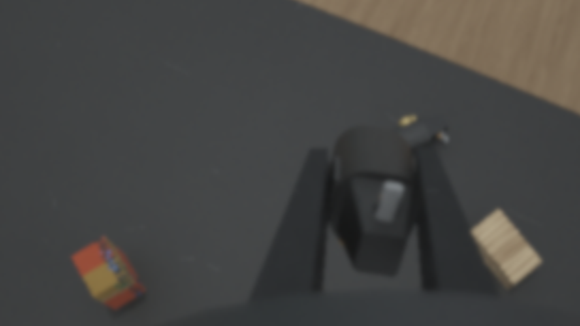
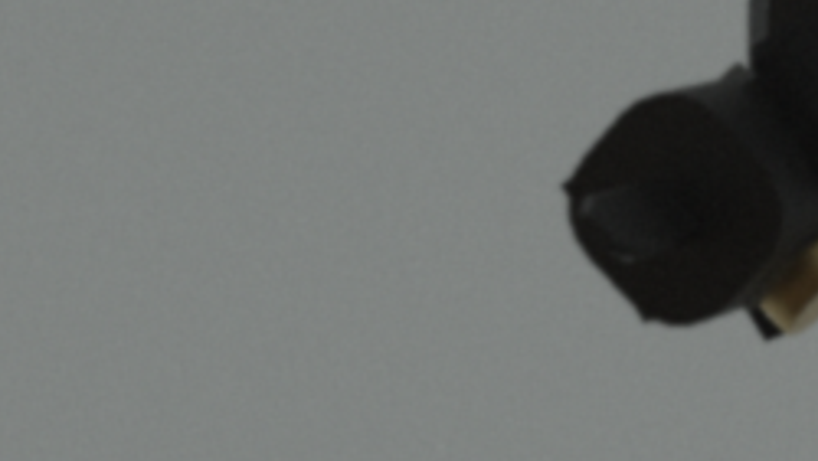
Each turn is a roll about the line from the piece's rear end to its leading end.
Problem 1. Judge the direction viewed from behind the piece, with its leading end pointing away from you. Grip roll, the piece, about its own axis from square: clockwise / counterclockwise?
clockwise
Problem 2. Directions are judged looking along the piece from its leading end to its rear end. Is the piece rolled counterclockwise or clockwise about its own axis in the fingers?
counterclockwise
